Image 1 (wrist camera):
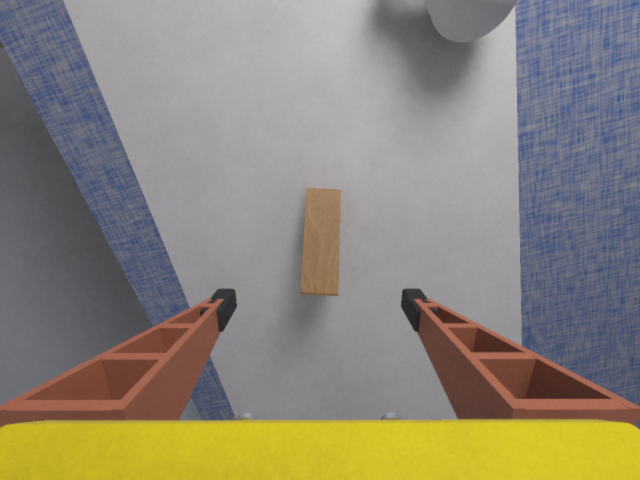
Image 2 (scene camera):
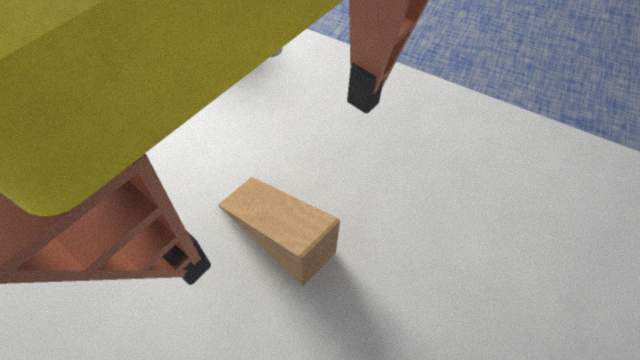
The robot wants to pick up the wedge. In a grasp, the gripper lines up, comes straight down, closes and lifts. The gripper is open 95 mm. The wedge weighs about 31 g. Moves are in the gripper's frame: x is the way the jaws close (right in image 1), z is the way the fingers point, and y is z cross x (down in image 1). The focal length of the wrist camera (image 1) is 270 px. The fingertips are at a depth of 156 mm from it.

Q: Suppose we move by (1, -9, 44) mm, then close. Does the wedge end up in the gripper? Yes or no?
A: No
